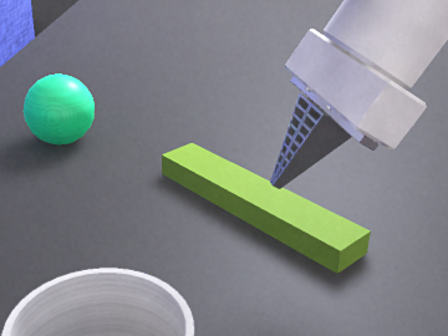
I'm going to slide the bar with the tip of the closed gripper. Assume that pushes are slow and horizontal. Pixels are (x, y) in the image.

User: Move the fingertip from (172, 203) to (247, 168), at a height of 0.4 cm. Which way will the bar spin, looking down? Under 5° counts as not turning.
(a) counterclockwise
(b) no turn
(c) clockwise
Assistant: c
